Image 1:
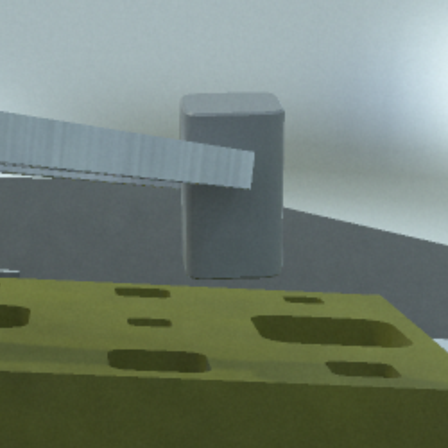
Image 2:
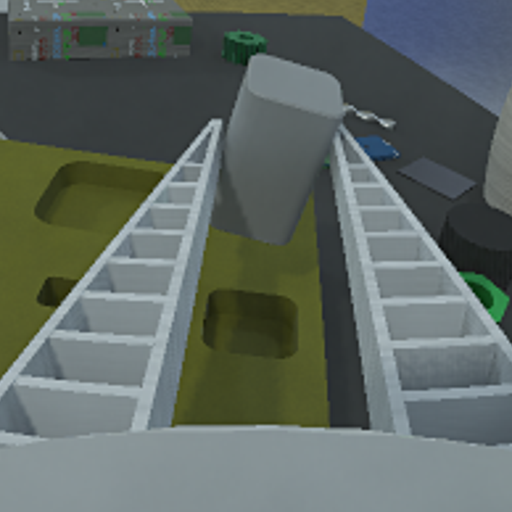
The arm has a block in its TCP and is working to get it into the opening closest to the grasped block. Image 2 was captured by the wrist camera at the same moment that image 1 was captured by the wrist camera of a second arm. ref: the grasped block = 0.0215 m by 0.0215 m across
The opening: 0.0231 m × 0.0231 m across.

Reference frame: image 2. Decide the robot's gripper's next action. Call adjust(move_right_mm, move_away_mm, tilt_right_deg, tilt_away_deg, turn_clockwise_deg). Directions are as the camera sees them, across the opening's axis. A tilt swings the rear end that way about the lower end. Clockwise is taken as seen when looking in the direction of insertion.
adjust(4.9, -15.3, -10, 4, 0)
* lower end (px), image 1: [231, 264]
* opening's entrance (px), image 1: [158, 360]
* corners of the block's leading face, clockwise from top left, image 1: [183, 252], [270, 249], [281, 277], [189, 280]
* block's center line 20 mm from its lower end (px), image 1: [231, 177]
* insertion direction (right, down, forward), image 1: [-0.06, 0.96, 0.29]
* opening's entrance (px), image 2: [251, 322]
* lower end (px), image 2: [249, 211]
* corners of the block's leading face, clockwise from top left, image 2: [213, 176], [289, 197], [288, 248], [203, 226]
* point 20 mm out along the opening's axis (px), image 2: [262, 257]
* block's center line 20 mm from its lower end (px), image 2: [273, 144]
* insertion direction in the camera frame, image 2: [-0.12, 0.90, 0.42]
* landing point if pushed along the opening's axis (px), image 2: [238, 280]
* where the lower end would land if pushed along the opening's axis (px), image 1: [224, 359]
